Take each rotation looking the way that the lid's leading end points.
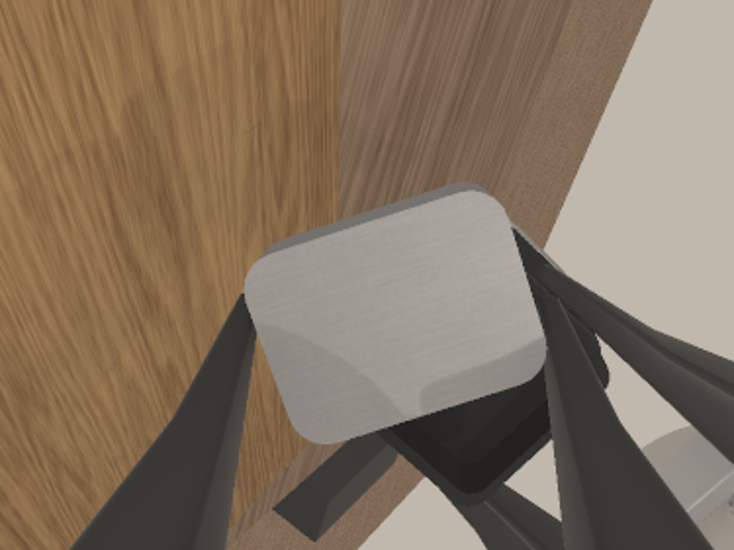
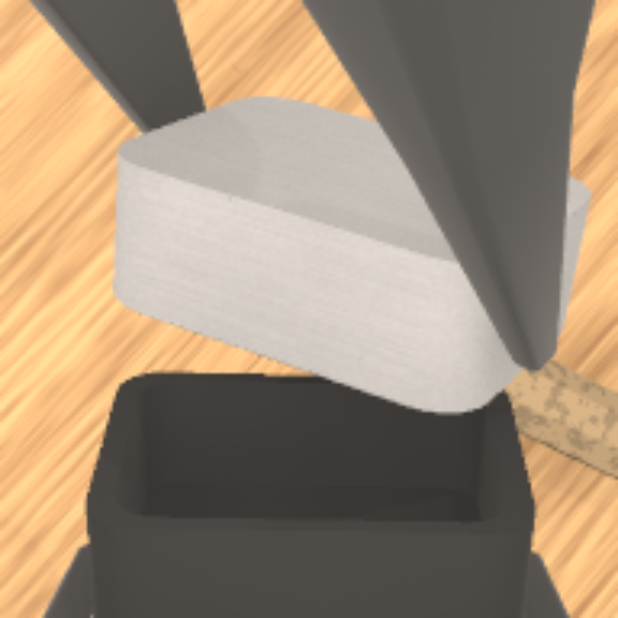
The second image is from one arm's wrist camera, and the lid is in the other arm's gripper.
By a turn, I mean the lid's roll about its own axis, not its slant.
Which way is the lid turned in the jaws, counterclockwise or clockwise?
counterclockwise
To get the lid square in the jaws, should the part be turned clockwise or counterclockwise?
clockwise
